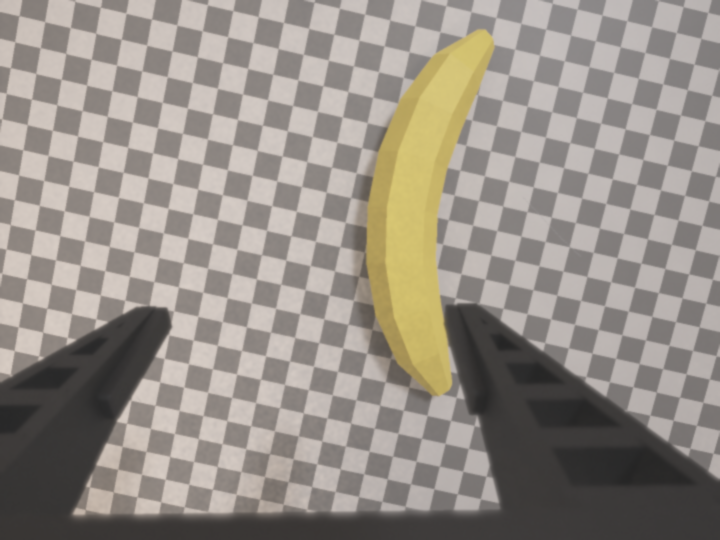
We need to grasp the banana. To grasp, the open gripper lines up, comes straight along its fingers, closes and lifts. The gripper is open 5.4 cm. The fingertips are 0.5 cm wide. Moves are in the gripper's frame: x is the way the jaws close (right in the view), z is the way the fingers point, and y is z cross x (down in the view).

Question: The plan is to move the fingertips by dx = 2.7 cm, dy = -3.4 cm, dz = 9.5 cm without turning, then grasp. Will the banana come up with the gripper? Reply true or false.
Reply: false

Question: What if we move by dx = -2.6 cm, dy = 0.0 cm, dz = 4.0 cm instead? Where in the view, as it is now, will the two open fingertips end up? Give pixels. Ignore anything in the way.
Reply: [127, 232] and [324, 230]

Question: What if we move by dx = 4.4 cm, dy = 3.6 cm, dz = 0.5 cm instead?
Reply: [389, 425] and [608, 423]

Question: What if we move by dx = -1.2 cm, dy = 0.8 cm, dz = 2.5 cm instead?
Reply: [166, 284] and [379, 282]

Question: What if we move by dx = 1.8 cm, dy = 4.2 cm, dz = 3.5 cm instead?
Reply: [297, 364] and [472, 362]

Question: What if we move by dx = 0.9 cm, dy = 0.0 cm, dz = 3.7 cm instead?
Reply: [251, 237] and [453, 235]
